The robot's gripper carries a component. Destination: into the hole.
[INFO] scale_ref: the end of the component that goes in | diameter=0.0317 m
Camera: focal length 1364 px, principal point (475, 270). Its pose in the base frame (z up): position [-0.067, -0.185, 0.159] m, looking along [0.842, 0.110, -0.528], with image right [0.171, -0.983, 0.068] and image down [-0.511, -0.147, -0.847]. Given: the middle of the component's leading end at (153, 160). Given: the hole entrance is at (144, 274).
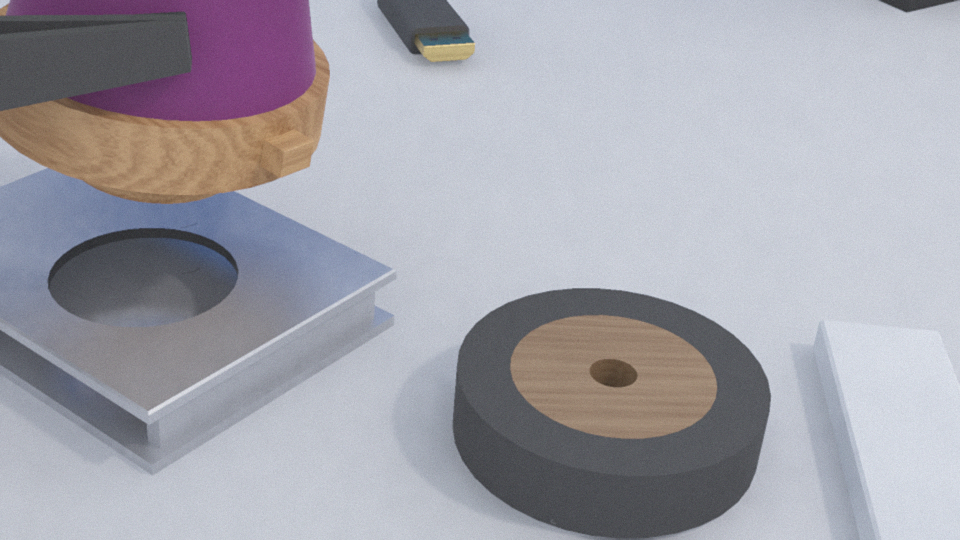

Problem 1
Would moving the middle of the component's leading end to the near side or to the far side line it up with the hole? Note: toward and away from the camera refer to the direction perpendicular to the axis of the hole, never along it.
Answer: near side
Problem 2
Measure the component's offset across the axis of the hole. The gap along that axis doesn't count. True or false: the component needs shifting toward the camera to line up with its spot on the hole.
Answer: True
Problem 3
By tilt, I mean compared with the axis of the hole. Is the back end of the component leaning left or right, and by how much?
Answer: Right, 7.2°
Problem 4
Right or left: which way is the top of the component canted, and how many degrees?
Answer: Right, 7.2 degrees
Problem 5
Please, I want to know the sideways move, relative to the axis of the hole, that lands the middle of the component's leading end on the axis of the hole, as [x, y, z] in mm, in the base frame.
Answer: [-14.9, -3.2, 0.0]
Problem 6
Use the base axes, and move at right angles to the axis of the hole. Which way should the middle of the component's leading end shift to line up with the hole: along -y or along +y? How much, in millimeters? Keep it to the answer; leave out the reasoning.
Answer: -y, 3 mm
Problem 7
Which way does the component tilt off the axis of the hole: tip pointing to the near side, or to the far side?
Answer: far side
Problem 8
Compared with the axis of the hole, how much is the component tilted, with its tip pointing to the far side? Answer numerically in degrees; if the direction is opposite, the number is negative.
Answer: 2.1
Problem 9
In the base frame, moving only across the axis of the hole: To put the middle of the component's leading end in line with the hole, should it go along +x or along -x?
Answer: -x
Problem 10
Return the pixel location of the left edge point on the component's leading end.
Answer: (67, 155)
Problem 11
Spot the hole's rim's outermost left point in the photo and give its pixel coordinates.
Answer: (47, 280)
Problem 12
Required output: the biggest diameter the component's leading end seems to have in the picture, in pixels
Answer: 170 px
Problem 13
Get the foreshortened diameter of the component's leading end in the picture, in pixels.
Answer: 81 px
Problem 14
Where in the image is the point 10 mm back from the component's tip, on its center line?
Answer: (157, 111)
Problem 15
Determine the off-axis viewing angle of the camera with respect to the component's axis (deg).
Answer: 60.7 degrees
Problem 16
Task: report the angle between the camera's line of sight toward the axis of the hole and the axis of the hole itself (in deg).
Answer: 57.9 degrees
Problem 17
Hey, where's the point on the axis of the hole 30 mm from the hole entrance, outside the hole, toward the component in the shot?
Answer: (133, 121)
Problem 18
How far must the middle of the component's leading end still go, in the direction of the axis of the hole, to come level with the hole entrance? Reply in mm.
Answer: 15 mm
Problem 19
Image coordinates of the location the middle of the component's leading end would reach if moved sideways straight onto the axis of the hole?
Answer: (139, 201)
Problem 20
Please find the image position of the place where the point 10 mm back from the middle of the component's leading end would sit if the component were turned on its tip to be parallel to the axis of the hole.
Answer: (150, 110)
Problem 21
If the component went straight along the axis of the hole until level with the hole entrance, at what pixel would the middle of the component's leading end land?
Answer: (158, 231)
